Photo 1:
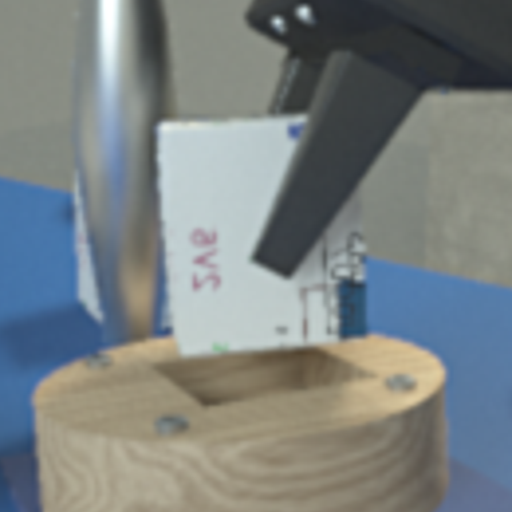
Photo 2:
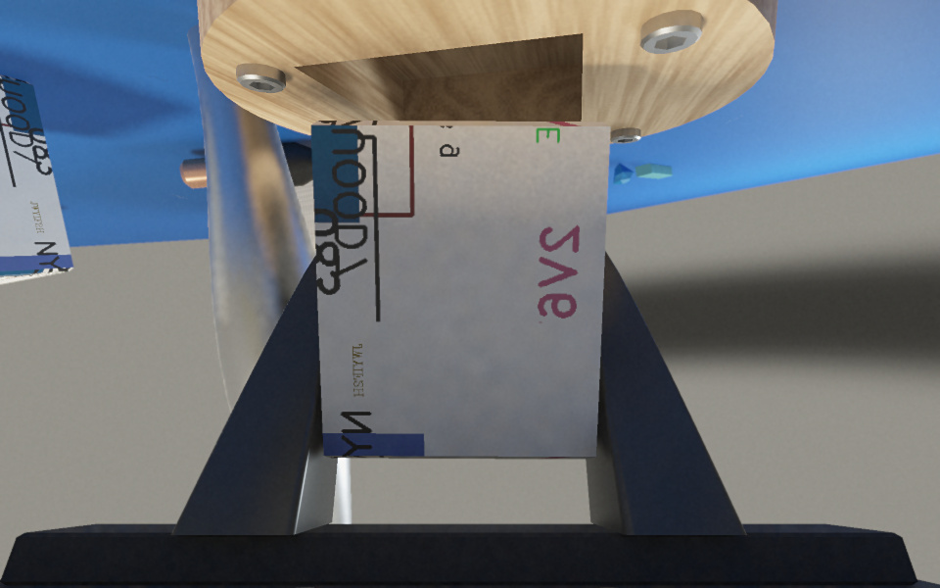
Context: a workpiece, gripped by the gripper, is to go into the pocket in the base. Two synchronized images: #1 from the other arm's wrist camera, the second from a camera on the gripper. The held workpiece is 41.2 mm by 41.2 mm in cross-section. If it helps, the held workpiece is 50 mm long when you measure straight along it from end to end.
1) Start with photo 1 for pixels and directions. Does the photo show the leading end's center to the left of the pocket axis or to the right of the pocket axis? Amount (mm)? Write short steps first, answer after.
Leading end at (261, 330), pocket at (258, 369)
Gap along the axis ≈ 9.4 mm
Pushed straight in, it lands at (264, 368)
Its miss has a component of 5.4 px to the right
Scale that way ≈ 4.23 px/mm
Offset = 5.4 / 4.23 = 1.3 mm
=> right, 1.3 mm
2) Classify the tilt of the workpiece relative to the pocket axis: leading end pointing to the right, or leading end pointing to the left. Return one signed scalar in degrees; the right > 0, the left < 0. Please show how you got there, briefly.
Leading end at (261, 330)
30 mm back along its center line: (254, 203)
If it were straight, that would be at (254, 203)
The difference has a component of 0.3 px to the left
At about 4.29 px/mm, that's 0.3 / 4.29 = 0.1 mm
Its rear end leans asin(0.1 / 30) = 0° that way
=> 0
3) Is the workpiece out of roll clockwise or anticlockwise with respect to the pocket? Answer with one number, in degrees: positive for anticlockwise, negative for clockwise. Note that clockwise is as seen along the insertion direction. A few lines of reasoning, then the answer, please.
Across its leading end, its midline runs from (178, 337) to (343, 322)
Matched to the pocket, that would run from (182, 342) to (336, 318)
So it's rolled about 14° clockwise
=> -14
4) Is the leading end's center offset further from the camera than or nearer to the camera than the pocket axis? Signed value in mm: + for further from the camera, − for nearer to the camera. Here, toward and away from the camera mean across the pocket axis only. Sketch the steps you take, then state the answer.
Photo 1: leading end at (261, 330), pocket at (258, 369)
Photo 2: leading end at (463, 150), pocket at (464, 100)
Let g be the gap along the axis, d the offset away from photo 1's camera, and s the offset to the right in photo 1
s ≈ 1.3 mm
In photo 1 it looks 9.2 mm out along the axis: 0.97 g + 0.26 d = 9.2
In photo 2 it looks -0.4 mm across the axis (right is positive): -0.99 d + 0.12 s = -0.4
Solving: g = 9.3 mm, d = 0.6 mm
=> 0.6
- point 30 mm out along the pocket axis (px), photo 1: (251, 244)
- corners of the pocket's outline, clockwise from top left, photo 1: (147, 363), (302, 339), (380, 376), (204, 407)
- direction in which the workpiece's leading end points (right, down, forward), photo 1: [0.06, 0.99, 0.10]
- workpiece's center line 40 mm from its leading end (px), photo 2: (462, 361)
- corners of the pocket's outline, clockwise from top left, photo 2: (293, 66), (583, 33), (581, 122), (404, 134)
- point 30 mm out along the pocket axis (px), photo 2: (465, 262)
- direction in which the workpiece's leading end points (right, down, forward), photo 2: [0.00, -0.99, -0.12]
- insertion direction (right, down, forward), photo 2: [0.00, -0.99, -0.12]
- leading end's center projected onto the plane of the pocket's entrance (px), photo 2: (462, 97)
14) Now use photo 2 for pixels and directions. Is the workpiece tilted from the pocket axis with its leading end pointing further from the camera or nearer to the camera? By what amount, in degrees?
0 degrees
